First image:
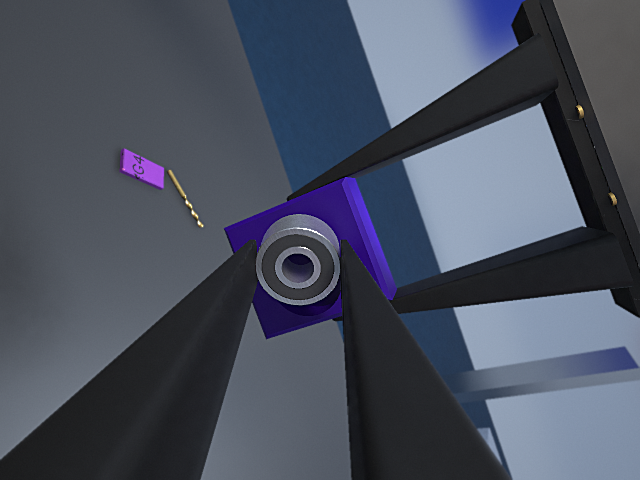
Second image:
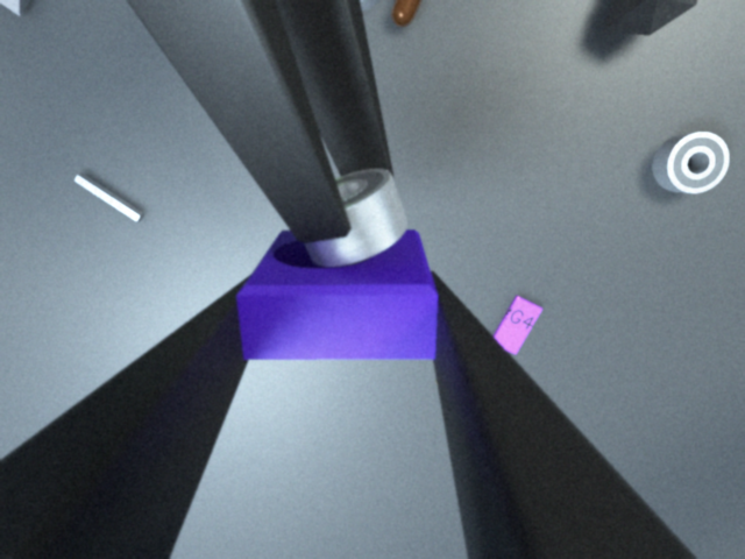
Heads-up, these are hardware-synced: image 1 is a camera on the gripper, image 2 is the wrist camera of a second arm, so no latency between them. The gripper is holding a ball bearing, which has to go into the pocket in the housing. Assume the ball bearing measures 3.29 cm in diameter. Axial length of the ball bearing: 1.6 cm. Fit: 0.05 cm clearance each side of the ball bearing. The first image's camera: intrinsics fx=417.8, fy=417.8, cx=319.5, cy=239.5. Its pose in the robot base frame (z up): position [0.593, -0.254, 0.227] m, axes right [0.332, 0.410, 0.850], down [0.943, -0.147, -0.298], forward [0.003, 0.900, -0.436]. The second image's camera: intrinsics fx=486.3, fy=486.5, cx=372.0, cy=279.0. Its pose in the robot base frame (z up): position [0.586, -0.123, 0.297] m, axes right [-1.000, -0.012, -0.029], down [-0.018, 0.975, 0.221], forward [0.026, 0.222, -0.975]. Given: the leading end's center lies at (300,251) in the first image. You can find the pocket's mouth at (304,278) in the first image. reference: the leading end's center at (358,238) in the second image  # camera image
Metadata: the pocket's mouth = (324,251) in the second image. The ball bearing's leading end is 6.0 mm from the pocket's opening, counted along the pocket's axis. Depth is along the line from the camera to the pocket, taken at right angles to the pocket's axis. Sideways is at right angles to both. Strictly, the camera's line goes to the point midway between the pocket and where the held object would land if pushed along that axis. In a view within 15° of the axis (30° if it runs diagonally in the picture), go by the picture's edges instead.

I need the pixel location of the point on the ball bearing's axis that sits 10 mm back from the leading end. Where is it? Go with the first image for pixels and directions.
(298,261)
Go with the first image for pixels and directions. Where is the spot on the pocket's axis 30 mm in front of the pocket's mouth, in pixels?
(279,295)
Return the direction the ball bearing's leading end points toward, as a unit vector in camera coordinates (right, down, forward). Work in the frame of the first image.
[0.02, -0.37, 0.93]
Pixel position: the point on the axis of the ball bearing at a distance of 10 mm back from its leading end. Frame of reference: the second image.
(347,210)
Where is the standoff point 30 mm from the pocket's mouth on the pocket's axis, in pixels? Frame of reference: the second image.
(320,159)
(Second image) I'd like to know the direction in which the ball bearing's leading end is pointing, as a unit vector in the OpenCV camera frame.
[0.34, 0.82, 0.46]
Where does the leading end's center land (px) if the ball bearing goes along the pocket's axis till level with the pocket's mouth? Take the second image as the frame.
(359,255)
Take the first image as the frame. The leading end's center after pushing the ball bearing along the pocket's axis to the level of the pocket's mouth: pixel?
(304,249)
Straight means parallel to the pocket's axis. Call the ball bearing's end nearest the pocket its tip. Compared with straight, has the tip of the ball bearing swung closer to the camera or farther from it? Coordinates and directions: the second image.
farther
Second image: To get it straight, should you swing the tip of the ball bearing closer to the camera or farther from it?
closer
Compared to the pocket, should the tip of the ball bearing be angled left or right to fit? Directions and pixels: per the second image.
Left.
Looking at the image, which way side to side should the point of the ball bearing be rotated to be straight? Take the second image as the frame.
Left
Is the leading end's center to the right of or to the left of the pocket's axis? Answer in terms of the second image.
Right
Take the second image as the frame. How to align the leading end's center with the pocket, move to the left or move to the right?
Left
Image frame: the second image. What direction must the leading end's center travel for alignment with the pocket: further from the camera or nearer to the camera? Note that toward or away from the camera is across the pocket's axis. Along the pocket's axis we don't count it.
Further
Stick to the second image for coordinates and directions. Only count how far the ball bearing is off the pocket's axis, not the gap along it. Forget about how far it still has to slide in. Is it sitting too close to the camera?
Yes
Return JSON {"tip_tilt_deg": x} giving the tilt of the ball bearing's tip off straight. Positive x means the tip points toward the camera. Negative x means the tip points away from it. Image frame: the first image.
{"tip_tilt_deg": -6}
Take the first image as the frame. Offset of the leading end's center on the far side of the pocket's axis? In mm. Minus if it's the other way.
-6.5
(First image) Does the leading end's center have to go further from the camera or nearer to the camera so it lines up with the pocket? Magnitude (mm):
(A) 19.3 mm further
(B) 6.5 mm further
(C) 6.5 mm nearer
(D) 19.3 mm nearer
B
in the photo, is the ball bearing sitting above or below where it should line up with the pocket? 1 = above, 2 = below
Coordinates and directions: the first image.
1
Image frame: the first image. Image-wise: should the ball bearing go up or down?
Down
